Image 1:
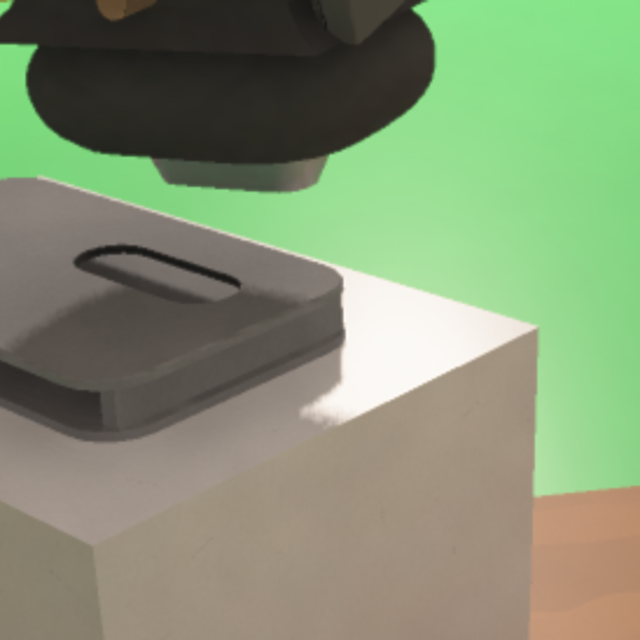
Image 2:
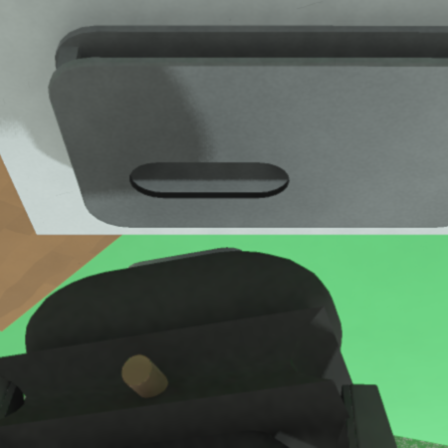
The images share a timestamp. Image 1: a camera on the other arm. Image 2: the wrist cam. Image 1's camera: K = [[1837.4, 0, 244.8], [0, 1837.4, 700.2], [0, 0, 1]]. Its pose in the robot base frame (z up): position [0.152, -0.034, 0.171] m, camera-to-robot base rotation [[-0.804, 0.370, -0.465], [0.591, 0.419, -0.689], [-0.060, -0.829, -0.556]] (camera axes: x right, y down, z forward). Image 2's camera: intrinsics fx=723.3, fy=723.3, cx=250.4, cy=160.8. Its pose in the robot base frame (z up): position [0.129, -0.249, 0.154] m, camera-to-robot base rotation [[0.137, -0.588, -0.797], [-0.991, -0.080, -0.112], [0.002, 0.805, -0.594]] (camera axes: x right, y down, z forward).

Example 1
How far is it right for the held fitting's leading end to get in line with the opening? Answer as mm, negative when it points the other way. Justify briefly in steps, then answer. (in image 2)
Tip at [187, 265], opening at [209, 181]
Gap along the axis ≈ 11.3 mm
Pushed straight in, it lands at [189, 218]
Its miss has a component of 17.9 px left
Scale that way ≈ 4.89 px/mm
Offset = 17.9 / 4.89 = 3.7 mm
Final answer: 3.7

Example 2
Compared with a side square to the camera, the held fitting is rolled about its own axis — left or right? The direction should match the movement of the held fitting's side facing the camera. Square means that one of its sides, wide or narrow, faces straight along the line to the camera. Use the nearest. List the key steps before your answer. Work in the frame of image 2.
Across its tip, its midline runs from [128, 275] to [247, 255]
Square to the camera, that would run from [124, 266] to [248, 264]
So it's rolled about 18° left
Final answer: left

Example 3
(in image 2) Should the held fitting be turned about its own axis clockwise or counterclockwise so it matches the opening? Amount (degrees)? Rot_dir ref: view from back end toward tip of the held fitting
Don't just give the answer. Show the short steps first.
Across its tip, its midline runs from [128, 275] to [247, 255]
Matched to the opening, that would run from [124, 268] to [249, 262]
So it's rolled about 14° counterclockwise
Final answer: clockwise, 14 degrees

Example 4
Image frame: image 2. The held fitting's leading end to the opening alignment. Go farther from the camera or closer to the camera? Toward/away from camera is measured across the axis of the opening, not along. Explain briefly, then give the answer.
Image 2: tip at [187, 265], opening at [209, 181]
Image 1: tip at [239, 179], opening at [155, 272]
Let g be the gap along the axis, d the offset away from image 2's camera, and s the offset to the right in image 2
s ≈ -3.7 mm
In image 2 it looks 17.3 mm out along the axis: 0.82 g + 0.57 d + 0.01 s = 17.3
In image 1 it looks 13.7 mm across the axis (right is positive): 0.82 d - 0.58 s = 13.7
Solving: g = 11.3 mm, d = 14.1 mm
Final answer: closer
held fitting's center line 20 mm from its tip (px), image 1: [225, 40]
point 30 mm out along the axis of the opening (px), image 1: [136, 67]
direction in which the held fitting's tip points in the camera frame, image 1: [0.10, 0.85, 0.52]
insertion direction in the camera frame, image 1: [0.06, 0.83, 0.56]
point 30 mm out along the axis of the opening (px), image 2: [203, 323]
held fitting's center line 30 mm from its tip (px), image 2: [187, 414]
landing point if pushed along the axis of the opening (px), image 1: [244, 253]

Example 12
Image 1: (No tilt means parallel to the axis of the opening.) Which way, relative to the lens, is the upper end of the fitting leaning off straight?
Away from the lens

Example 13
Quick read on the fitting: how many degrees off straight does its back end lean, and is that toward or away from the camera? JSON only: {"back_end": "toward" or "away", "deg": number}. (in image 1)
{"back_end": "away", "deg": 2}
